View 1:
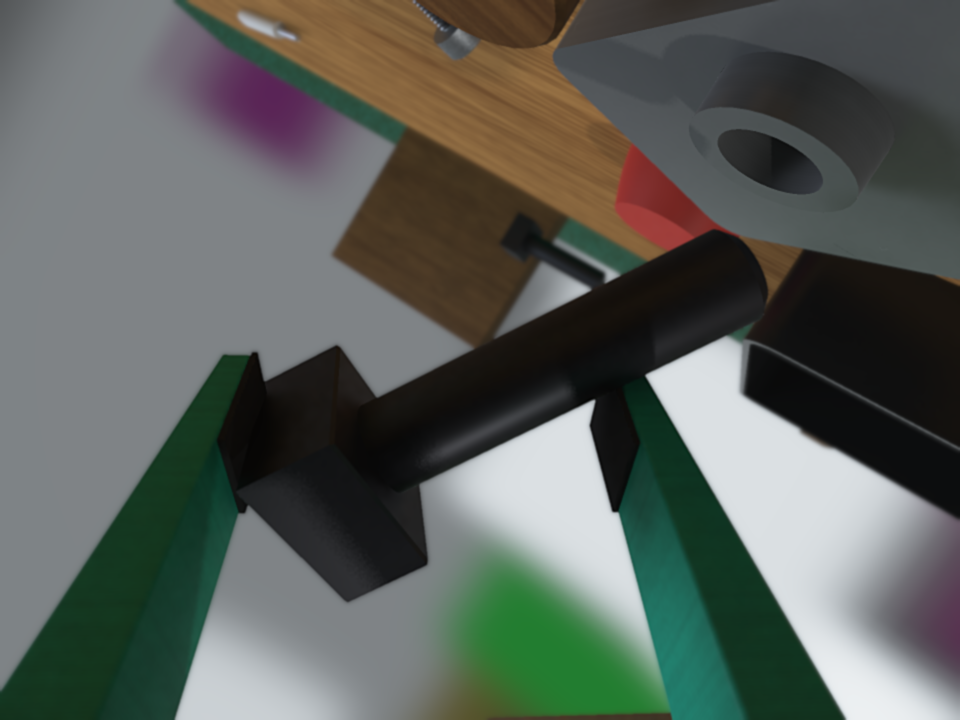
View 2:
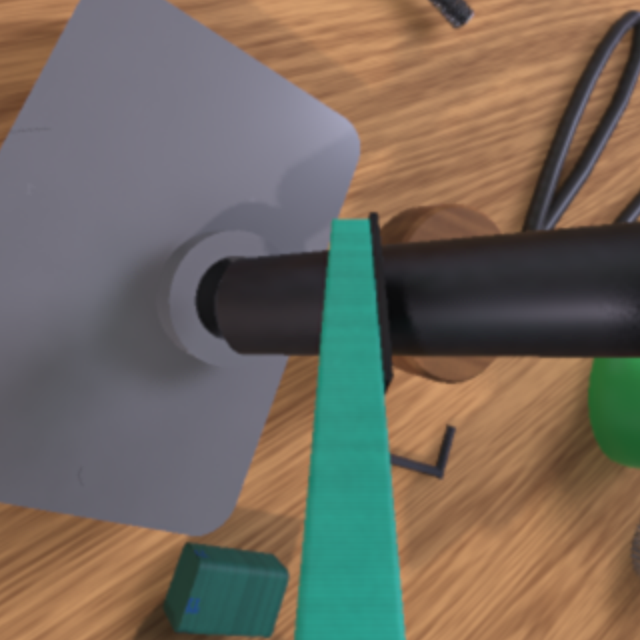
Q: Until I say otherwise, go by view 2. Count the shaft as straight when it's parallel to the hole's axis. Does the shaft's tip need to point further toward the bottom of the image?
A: No

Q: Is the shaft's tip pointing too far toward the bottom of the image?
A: Yes

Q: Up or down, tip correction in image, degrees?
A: Up 13°

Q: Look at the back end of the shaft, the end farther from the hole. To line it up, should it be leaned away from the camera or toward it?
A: Toward it

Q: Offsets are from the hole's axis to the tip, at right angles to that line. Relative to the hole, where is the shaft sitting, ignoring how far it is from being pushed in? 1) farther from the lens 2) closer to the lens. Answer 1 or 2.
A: 2

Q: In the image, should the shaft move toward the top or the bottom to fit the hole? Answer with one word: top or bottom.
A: top
